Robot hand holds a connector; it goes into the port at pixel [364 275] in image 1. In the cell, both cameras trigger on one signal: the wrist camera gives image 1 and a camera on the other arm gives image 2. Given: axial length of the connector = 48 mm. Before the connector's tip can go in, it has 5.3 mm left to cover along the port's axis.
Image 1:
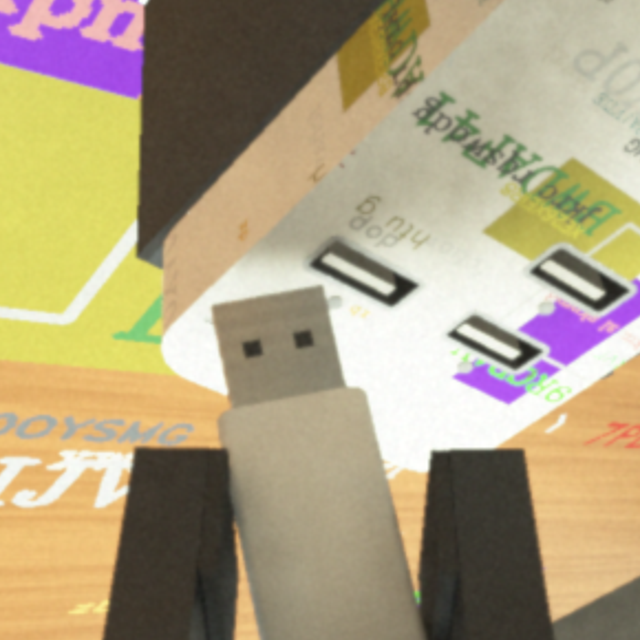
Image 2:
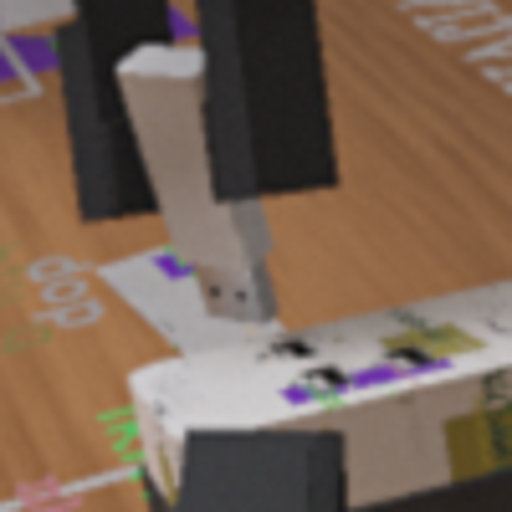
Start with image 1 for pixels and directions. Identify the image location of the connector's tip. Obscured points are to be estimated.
(266, 301)

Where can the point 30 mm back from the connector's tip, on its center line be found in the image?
(328, 580)

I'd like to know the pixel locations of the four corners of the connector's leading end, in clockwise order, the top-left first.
(209, 303), (323, 282), (321, 300), (211, 320)

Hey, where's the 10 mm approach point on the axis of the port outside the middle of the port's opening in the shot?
(373, 345)

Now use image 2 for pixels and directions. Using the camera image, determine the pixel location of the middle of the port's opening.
(293, 350)

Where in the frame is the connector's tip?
(244, 314)

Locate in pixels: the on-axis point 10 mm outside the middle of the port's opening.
(282, 290)

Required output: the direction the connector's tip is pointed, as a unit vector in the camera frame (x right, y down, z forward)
[0.20, 0.78, 0.60]

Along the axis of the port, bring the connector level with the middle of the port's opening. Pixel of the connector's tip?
(250, 345)

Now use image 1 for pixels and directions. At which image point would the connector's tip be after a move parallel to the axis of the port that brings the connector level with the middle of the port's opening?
(264, 264)

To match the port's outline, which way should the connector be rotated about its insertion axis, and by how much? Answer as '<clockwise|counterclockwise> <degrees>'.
clockwise 39

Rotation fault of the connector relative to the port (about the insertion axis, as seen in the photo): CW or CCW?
CCW

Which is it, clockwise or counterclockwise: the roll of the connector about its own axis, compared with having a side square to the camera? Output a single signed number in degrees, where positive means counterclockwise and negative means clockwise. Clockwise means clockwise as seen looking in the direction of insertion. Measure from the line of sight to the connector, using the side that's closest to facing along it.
-5

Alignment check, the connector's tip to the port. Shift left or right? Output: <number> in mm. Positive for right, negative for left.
10.7

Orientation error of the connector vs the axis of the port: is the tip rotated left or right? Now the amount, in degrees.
Left, 7°

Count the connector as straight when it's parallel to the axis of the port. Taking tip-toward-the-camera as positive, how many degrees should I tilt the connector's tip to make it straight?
-19 degrees

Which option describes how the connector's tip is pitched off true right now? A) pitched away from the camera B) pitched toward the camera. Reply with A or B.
B

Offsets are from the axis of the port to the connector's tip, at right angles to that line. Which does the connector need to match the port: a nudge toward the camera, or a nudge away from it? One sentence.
It needs a nudge away from the camera.

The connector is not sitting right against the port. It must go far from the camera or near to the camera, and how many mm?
Far from the camera, by 3.1 mm.
